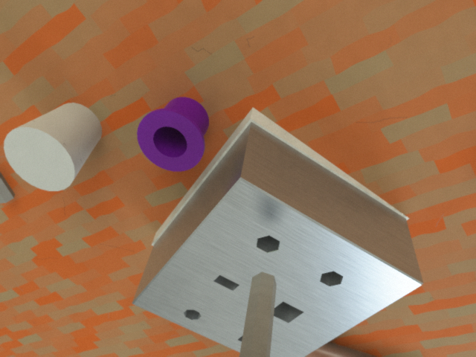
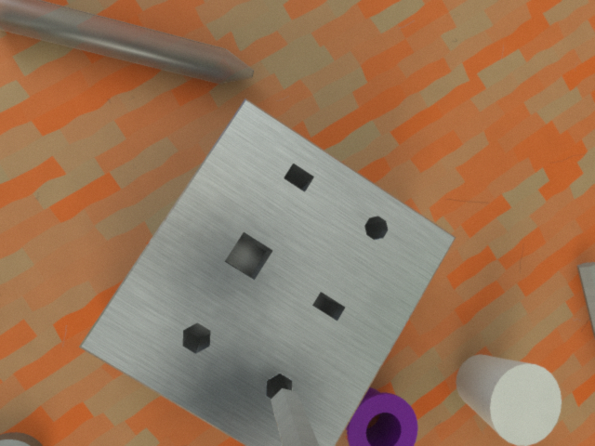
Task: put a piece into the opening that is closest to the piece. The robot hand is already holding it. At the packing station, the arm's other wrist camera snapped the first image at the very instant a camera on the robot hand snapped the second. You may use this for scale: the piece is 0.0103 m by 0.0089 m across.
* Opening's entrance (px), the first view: (267, 244)
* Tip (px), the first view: (264, 281)
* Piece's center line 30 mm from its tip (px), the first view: (256, 345)
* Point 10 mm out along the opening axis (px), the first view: (266, 262)
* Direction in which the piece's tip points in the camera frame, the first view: [0.13, -0.52, 0.85]
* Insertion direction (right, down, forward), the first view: [0.11, -0.61, 0.78]
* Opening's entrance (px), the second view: (279, 388)
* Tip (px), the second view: (285, 403)
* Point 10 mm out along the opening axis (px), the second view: (282, 395)
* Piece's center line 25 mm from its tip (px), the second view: (297, 437)
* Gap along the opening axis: 20 mm
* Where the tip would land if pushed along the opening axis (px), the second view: (279, 388)
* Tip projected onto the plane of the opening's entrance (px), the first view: (267, 244)
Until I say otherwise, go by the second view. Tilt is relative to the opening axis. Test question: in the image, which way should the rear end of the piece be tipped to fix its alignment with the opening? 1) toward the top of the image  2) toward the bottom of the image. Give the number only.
1
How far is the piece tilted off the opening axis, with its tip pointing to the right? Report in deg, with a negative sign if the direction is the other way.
-1
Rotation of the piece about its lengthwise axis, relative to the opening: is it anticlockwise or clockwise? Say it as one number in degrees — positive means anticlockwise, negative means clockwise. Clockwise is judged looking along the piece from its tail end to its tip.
16
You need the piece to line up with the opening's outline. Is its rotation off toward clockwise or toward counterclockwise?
It's off toward counterclockwise.
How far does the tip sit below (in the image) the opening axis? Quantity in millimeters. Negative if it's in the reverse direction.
0
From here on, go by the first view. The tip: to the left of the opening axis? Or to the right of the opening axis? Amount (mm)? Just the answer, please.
0 mm
